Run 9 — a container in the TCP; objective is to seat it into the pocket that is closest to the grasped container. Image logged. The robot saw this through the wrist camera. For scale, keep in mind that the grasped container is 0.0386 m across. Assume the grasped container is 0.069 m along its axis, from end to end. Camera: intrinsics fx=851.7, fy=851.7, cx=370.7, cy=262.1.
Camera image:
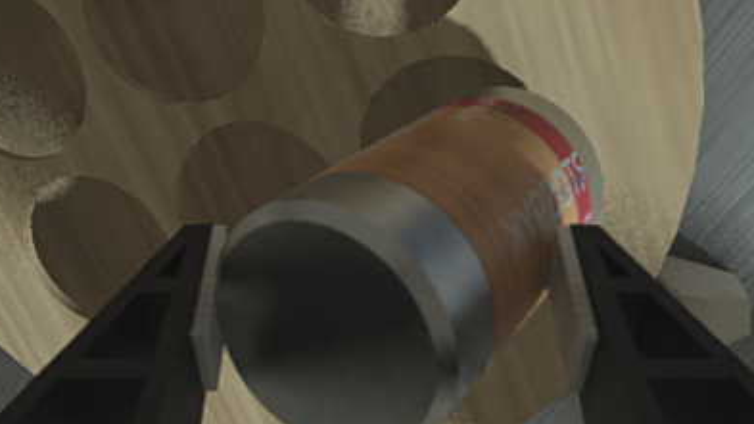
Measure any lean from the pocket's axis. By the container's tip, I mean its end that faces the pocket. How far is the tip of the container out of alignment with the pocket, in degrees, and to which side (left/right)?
14 degrees, right

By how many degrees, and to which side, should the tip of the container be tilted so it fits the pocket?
14° to the left

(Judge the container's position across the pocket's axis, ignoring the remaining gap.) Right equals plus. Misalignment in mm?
12.2 mm

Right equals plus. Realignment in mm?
-12.2 mm
